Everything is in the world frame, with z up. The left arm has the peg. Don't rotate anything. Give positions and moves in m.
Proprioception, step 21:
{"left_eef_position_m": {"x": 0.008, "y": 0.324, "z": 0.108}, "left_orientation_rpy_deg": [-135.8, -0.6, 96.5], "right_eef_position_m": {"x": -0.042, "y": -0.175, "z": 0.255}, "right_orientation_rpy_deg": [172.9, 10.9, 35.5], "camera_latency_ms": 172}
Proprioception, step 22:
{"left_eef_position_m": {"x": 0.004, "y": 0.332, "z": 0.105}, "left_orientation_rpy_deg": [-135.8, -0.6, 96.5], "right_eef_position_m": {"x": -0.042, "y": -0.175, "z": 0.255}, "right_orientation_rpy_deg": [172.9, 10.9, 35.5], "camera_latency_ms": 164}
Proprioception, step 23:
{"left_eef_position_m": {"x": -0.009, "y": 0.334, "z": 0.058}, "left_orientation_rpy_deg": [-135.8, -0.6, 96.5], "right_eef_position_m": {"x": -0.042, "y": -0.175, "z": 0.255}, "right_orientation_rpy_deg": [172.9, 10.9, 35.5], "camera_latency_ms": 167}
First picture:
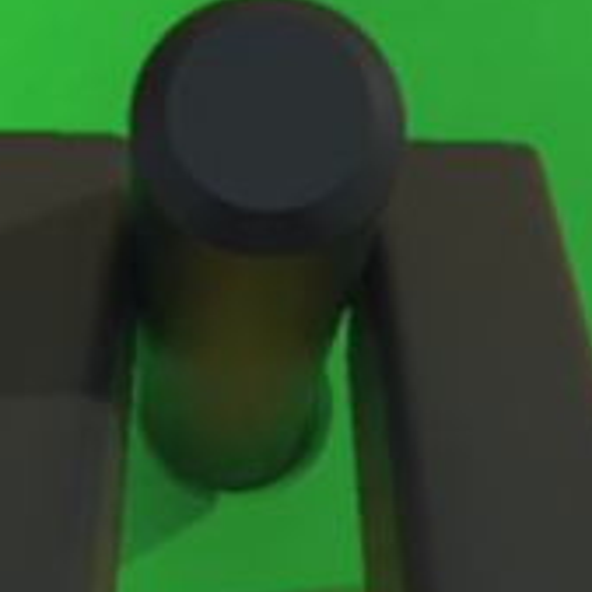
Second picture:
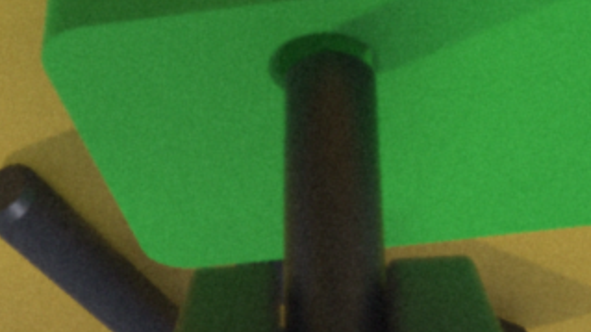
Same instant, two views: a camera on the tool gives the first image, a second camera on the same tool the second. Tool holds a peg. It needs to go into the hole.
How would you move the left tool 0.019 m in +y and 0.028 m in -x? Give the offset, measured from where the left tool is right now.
{"x": -0.028, "y": 0.019, "z": 0.000}

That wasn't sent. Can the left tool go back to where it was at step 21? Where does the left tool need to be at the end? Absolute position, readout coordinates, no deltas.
{"x": 0.008, "y": 0.324, "z": 0.108}

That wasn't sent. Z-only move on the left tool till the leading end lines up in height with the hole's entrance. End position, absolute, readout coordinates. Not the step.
{"x": -0.009, "y": 0.334, "z": 0.057}
